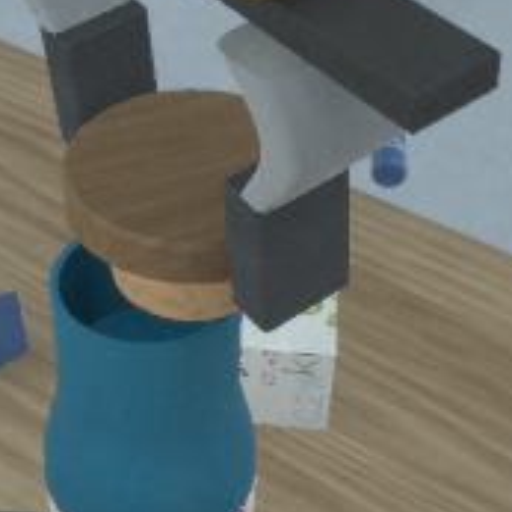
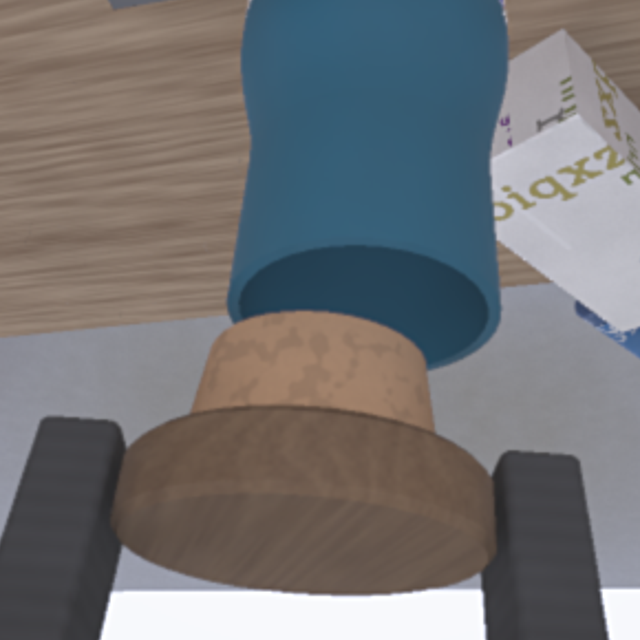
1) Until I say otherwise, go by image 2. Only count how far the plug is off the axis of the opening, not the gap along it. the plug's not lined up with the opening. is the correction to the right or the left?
to the right

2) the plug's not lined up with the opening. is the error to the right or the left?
to the left

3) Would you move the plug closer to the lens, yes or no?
Yes
